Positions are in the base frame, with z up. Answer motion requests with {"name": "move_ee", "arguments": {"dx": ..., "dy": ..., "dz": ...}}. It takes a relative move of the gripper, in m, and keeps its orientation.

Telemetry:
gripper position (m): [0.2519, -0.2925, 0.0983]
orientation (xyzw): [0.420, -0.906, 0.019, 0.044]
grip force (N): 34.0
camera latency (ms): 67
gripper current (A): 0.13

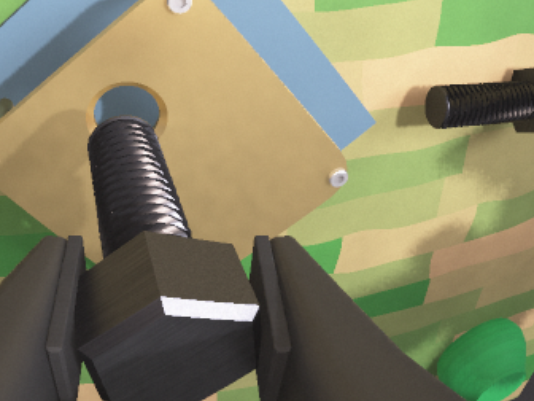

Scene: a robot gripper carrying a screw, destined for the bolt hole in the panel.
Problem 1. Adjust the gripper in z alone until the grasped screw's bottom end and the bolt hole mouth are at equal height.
{"name": "move_ee", "arguments": {"dx": 0.0000, "dy": 0.0000, "dz": -0.0225}}
